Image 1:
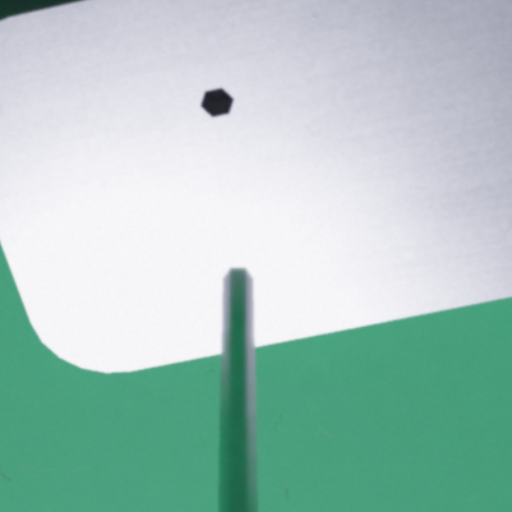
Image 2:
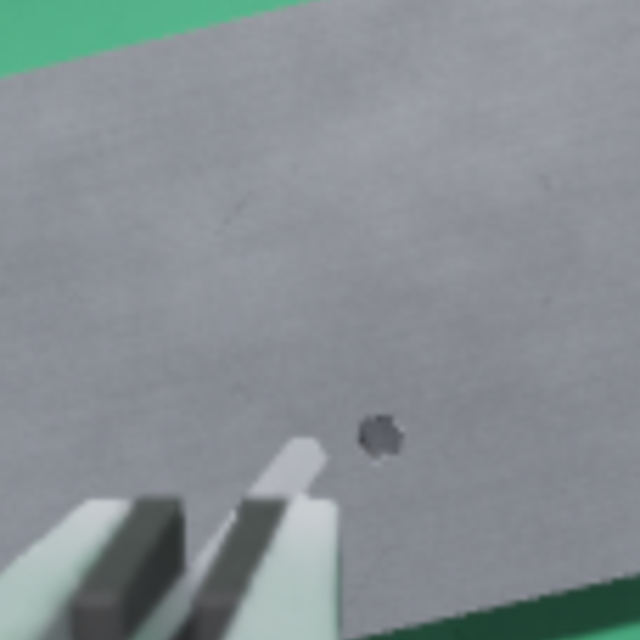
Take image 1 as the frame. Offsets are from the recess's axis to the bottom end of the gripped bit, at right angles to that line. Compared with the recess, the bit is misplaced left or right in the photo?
Right
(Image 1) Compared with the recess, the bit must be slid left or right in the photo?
Left
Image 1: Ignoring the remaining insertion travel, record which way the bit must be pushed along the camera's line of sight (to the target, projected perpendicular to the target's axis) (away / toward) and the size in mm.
Toward, 4 mm
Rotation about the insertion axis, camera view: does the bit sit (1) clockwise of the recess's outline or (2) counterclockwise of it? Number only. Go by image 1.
1
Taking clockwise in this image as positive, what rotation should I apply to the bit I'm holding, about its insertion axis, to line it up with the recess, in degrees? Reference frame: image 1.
-13°
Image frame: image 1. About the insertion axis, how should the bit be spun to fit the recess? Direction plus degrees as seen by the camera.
CCW 13°
